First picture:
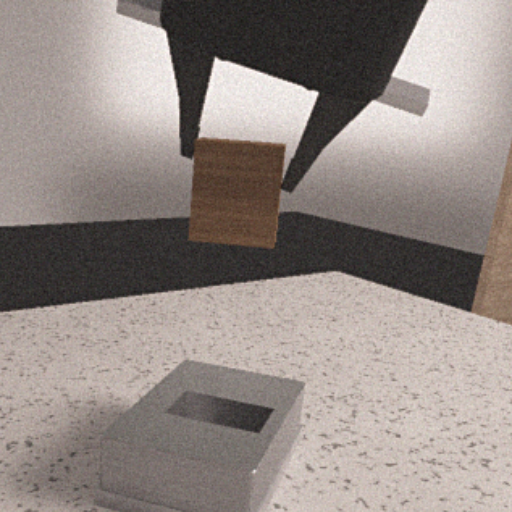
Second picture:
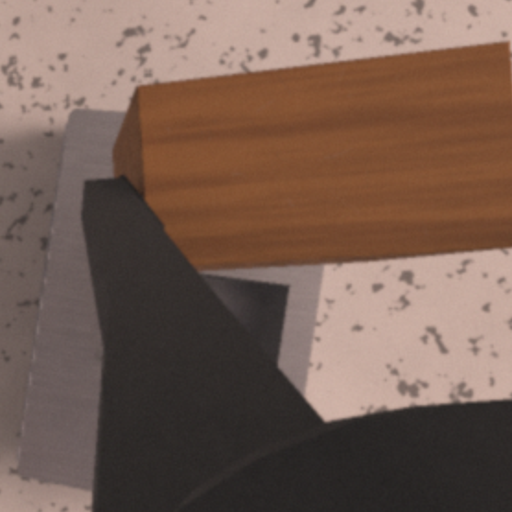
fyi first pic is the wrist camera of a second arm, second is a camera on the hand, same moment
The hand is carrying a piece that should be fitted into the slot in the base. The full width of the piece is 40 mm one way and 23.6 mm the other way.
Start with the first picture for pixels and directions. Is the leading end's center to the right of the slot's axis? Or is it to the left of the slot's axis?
Left
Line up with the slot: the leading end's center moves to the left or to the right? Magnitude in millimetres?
Right, 1 mm
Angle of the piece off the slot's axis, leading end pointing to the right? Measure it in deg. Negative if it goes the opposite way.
0
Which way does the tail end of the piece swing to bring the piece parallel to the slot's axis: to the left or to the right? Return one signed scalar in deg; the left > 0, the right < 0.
0
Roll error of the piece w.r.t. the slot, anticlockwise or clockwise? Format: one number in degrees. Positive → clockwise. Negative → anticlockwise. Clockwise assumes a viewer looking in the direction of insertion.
-11
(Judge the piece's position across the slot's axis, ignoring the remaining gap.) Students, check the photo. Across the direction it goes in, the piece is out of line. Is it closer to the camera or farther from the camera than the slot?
Farther
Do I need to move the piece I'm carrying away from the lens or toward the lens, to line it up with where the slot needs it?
I need to move it toward the lens.
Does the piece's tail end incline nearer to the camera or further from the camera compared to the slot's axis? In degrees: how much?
0 degrees
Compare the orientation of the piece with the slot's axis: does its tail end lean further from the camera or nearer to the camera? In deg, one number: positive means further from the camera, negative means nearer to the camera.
0
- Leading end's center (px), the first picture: [233, 240]
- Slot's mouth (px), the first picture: [220, 410]
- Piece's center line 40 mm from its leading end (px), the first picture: [240, 152]
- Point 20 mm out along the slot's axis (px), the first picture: [224, 373]
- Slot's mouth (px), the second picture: [188, 326]
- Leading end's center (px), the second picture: [233, 203]
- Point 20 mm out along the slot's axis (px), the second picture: [201, 330]
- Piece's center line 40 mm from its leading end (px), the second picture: [306, 167]
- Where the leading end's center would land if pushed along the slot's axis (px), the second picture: [169, 236]
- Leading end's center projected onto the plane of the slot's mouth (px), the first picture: [219, 389]
